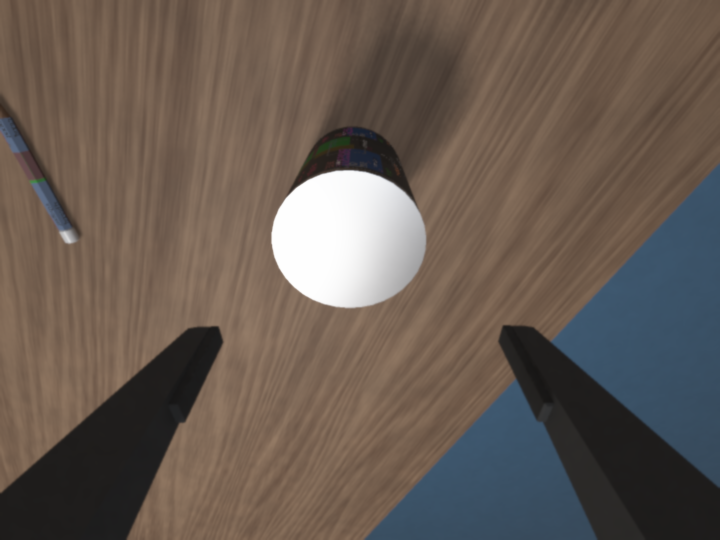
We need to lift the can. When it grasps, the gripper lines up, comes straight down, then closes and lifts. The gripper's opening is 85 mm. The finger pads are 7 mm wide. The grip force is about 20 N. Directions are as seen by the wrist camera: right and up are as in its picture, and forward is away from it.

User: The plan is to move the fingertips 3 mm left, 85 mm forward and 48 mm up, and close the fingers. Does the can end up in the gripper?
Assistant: Yes

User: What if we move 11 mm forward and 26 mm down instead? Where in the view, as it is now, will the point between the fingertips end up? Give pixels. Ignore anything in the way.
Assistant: (360, 403)

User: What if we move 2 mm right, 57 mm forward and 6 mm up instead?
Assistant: (365, 297)
